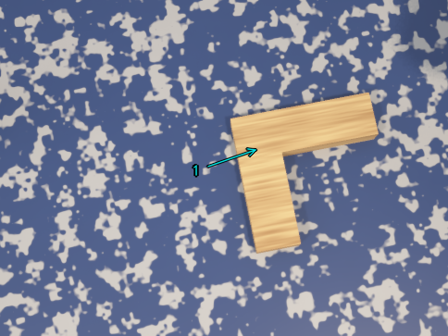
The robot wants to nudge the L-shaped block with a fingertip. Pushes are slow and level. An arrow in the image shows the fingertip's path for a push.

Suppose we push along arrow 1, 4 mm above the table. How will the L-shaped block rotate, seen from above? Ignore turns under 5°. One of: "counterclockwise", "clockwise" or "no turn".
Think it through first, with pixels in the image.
The push goes from (207, 166) to (255, 149).
In the image, it goes mostly right.
The center of mass is at (289, 158).
The push's line passes above the center of mass.
Pushing right, above the center of mass, turns it clockwise.
Answer: clockwise
